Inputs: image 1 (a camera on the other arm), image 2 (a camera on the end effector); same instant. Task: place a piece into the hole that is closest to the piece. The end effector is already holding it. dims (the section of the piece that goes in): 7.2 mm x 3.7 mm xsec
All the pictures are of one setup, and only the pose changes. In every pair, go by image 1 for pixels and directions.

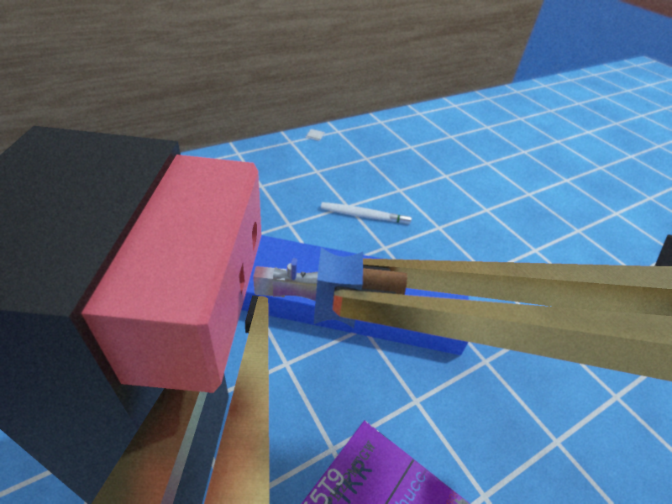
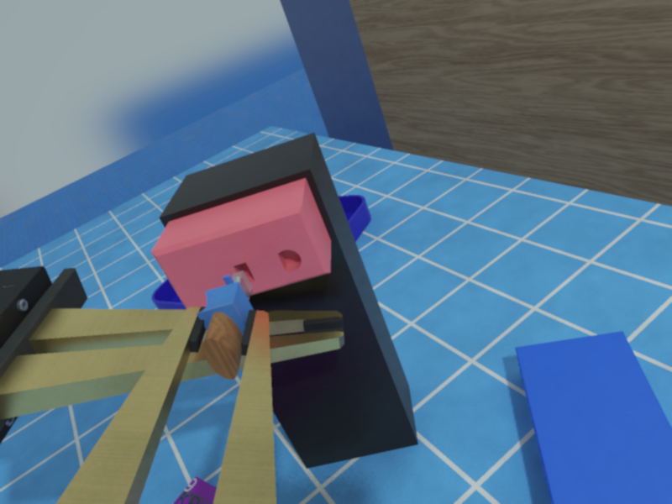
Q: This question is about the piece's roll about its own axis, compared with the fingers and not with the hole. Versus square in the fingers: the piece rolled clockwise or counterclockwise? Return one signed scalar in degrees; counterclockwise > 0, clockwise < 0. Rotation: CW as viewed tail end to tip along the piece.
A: +24

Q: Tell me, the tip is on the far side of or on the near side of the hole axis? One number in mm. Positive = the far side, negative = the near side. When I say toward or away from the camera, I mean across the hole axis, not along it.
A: +0.1

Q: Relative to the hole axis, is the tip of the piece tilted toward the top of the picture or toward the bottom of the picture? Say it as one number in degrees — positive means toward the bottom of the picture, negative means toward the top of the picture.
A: 0

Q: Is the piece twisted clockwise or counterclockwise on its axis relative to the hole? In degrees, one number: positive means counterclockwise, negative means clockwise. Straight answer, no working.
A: 0
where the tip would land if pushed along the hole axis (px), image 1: (242, 279)

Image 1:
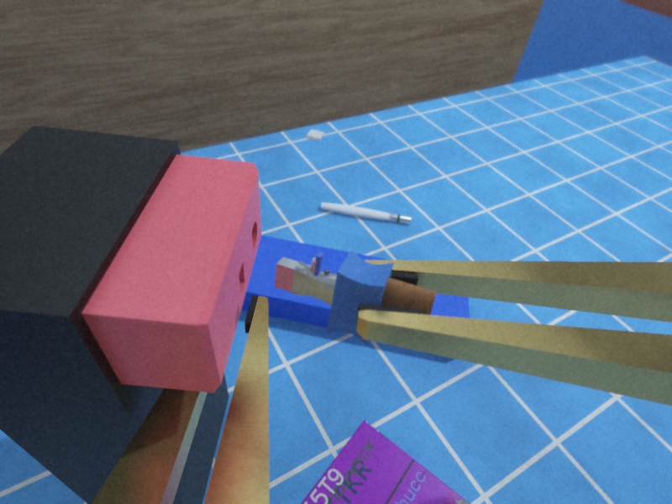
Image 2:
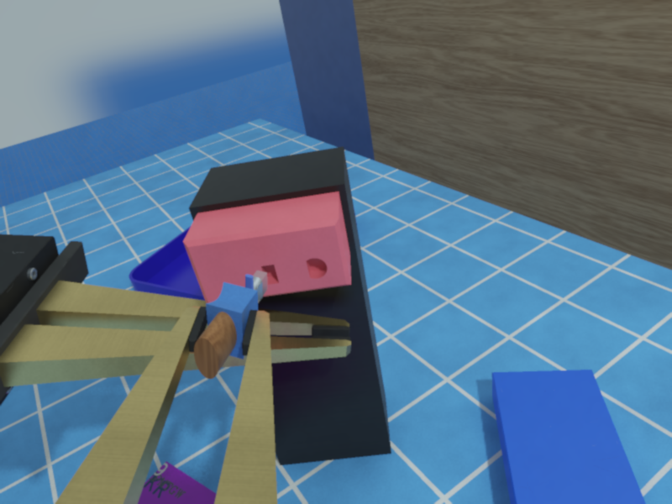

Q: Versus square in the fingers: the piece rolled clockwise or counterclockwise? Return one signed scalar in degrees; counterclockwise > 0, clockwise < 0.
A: 0

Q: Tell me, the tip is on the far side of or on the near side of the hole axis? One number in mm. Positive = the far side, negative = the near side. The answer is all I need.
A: -3.9

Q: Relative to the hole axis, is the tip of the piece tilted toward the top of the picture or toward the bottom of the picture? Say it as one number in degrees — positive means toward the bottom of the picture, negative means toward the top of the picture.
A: -12

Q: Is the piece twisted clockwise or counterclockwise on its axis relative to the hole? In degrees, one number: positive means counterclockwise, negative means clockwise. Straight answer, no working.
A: -14
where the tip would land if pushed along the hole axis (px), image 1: (240, 267)
